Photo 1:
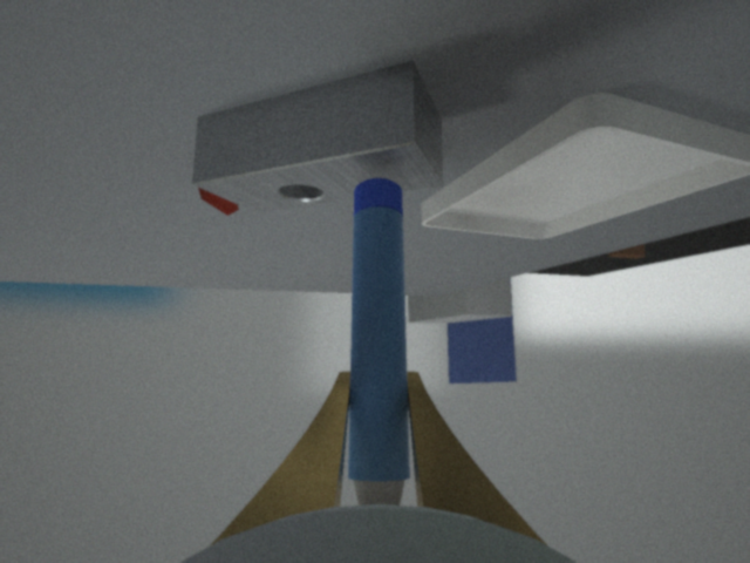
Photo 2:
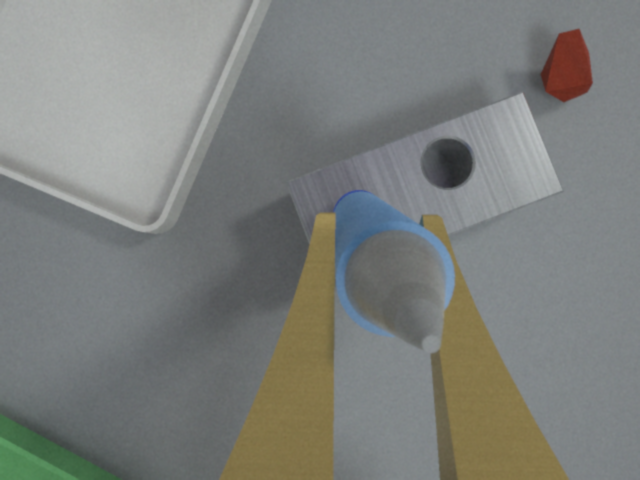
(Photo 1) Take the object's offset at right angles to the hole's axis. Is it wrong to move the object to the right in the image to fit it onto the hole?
Yes

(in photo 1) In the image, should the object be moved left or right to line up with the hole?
Left

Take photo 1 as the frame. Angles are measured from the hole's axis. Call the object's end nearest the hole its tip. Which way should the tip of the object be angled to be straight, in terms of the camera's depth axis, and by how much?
Toward the camera, 11°

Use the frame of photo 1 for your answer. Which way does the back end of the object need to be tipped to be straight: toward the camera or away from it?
The back end needs to be tipped away from the camera.

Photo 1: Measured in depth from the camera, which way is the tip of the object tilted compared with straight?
Away from the camera

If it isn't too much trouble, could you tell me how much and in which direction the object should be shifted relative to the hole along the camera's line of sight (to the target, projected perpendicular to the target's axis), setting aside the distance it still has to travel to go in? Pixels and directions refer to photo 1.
24.9 mm away from the camera

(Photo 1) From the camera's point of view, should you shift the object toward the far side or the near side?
The far side

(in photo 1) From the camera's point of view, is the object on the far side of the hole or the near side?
The near side
